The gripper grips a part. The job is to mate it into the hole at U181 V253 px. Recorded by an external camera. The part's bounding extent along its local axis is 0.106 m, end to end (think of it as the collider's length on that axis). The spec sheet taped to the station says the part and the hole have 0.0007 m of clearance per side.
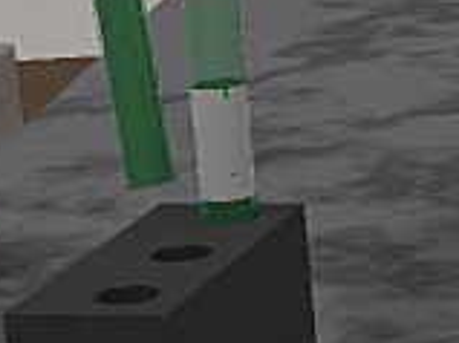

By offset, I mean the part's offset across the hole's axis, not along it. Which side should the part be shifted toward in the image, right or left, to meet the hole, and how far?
Right, 5 mm
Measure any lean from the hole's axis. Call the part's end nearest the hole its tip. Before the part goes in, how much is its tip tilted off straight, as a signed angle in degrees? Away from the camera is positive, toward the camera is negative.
-14°
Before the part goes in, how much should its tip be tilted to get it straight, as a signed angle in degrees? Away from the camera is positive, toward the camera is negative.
+14°
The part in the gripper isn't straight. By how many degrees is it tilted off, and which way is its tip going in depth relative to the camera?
14°, tip toward the camera
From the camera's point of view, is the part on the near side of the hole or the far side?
The far side.
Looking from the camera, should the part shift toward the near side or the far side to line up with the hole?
Near side
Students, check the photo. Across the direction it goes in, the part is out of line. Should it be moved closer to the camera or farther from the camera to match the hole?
Closer
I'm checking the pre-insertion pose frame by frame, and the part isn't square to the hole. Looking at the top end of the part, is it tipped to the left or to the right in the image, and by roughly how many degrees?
To the left, about 4°
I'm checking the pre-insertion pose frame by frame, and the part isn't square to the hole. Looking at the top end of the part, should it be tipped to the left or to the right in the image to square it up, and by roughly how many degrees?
To the right, about 4°
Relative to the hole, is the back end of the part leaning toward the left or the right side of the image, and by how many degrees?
Toward the left side, 4 degrees
